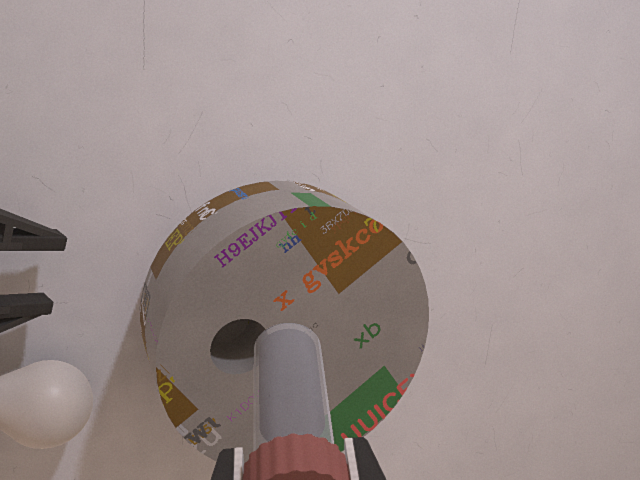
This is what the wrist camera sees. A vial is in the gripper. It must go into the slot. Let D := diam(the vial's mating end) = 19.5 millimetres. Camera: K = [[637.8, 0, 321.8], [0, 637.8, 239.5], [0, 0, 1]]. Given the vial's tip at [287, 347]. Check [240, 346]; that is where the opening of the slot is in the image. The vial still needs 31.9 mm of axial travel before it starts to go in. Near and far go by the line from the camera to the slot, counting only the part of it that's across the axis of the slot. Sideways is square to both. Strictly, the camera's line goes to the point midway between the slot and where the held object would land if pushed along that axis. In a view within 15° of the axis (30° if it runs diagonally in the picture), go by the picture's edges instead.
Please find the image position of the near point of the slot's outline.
[225, 325]
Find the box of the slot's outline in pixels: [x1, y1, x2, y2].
[210, 319, 269, 374]
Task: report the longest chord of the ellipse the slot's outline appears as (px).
62 px
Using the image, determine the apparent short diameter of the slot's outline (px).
52 px
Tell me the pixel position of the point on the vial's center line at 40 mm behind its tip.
[294, 455]
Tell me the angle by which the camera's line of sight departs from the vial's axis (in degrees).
39.6°
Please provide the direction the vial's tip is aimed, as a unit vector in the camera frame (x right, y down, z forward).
[-0.09, -0.50, 0.86]
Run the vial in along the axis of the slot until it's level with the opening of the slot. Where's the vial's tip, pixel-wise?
[255, 304]
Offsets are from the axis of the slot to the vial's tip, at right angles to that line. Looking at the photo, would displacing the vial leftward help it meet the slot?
Yes
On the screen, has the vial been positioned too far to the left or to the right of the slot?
It has been positioned too far to the right.
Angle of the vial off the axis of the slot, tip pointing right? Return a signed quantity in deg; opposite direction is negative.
20.3
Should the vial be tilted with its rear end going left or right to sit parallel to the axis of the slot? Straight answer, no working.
right
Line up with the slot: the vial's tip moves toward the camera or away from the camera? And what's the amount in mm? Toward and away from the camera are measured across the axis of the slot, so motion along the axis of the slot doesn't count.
away, 10.3 mm
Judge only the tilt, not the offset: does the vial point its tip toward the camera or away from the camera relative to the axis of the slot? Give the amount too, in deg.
toward, 1.9°
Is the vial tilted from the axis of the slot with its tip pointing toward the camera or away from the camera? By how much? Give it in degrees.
toward, 1.9°
